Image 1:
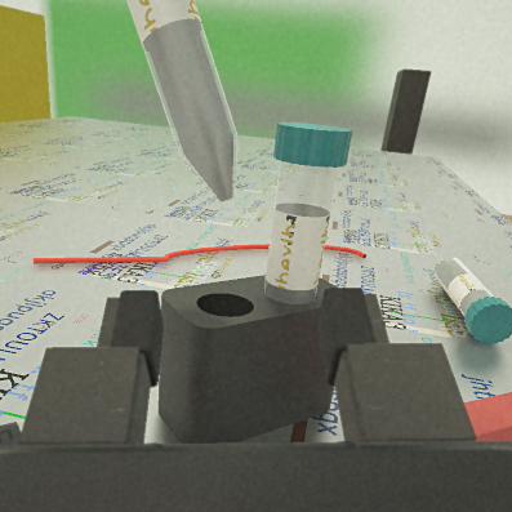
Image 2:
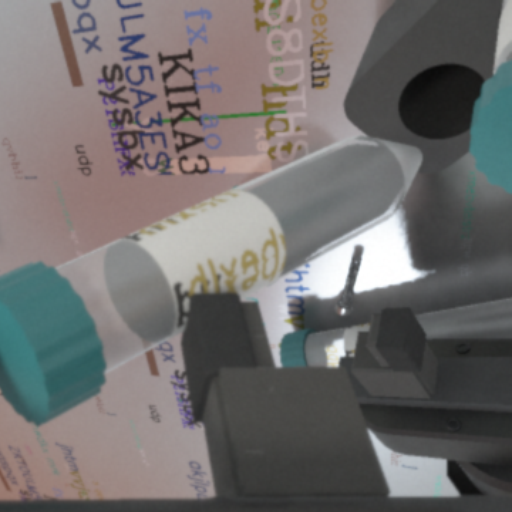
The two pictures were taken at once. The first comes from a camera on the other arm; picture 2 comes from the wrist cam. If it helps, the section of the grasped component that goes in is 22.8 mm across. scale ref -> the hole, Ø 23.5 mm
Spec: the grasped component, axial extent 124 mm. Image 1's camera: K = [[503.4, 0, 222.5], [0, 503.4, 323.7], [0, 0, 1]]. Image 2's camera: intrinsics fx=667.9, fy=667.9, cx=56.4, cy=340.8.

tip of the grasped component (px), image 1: (227, 201)
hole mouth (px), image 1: (225, 304)
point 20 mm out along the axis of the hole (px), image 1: (229, 257)
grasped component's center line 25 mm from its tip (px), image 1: (205, 136)
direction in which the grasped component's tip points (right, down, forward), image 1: [0.32, 0.93, 0.16]
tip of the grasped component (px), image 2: (411, 157)
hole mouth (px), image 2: (442, 102)
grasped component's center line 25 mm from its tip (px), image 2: (349, 187)
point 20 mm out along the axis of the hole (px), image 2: (435, 135)
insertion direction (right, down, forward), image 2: [0.45, -0.66, 0.60]
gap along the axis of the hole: 40.2 mm
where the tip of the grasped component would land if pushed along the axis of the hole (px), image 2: (428, 89)
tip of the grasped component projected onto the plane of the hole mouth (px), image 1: (219, 298)
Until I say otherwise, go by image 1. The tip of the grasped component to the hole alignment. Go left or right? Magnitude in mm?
2.7 mm right
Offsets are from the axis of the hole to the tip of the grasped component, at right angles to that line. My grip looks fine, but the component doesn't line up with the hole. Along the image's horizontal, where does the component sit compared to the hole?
To the left of it.
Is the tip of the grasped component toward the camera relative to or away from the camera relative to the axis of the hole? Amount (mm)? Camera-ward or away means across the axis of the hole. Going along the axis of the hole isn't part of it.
5.1 mm away
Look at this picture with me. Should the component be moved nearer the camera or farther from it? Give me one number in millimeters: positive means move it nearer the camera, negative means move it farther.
+5.1 mm
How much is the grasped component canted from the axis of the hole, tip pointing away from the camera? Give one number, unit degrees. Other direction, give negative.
-16.3
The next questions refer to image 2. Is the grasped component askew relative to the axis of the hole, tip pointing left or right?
right
